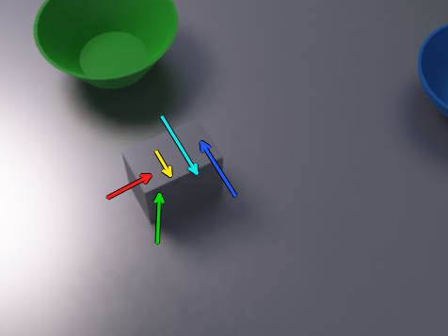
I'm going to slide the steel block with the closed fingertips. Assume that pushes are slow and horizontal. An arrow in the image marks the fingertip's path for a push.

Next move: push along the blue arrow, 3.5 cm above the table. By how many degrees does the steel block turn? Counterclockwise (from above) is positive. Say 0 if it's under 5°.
43

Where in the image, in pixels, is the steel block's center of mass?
(174, 171)

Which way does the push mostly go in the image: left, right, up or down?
up
